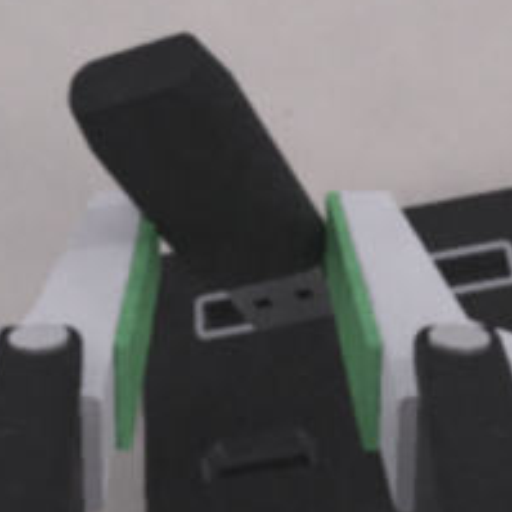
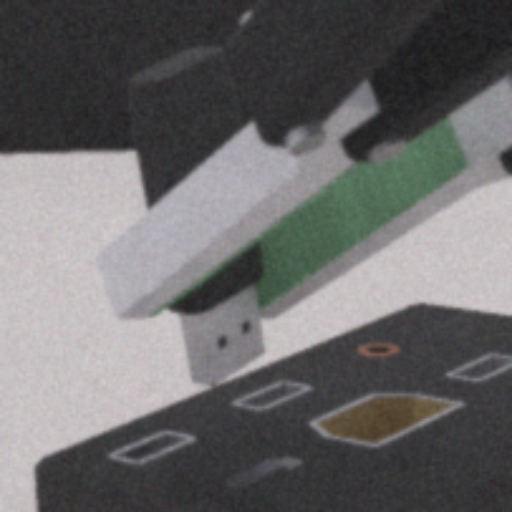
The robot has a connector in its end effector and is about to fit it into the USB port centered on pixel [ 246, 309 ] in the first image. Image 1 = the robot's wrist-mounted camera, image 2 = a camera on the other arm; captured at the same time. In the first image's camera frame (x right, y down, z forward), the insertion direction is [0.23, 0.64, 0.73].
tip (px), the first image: (300, 306)
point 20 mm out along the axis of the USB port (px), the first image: (210, 228)
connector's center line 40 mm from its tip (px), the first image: (156, 106)
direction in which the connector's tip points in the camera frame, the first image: [0.40, 0.63, 0.67]
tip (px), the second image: (228, 368)
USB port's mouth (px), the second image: (152, 447)
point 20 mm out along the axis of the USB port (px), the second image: (148, 318)
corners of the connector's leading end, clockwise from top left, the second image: (190, 383), (244, 349), (266, 353), (213, 387)
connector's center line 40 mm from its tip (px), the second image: (182, 102)
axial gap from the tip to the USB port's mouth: 11.3 mm
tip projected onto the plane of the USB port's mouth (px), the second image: (229, 440)
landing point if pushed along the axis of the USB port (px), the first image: (316, 350)
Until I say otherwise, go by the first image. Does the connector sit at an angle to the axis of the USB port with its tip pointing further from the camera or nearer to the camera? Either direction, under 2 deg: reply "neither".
nearer
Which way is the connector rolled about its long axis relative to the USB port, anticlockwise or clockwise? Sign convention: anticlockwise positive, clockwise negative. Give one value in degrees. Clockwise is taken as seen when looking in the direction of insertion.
-3.6
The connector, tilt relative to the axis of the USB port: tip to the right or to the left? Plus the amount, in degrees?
right, 9.3 deg
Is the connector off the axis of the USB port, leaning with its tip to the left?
no
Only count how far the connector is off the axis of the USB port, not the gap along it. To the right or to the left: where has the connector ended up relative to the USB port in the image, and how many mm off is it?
To the right, 6.6 mm
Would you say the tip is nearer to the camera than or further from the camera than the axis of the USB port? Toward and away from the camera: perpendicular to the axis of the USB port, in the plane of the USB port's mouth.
nearer
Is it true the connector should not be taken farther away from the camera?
No
